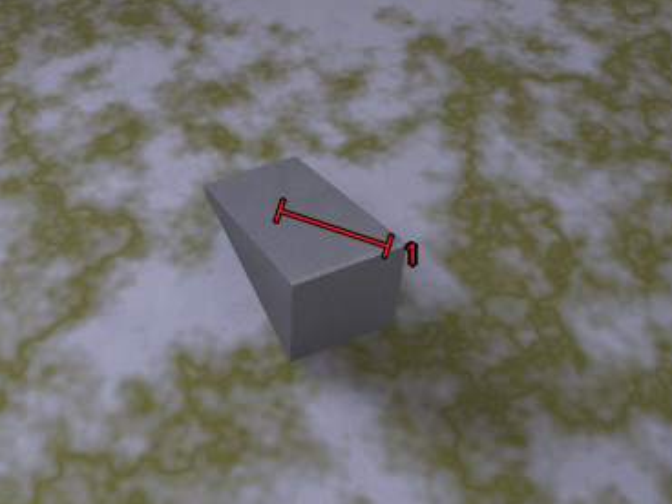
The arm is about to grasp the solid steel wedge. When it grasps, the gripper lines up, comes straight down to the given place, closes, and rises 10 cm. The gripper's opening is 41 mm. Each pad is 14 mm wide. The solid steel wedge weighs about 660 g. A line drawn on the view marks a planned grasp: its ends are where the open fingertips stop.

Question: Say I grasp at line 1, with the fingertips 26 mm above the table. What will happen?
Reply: A finger hits the solid steel wedge on the way in.
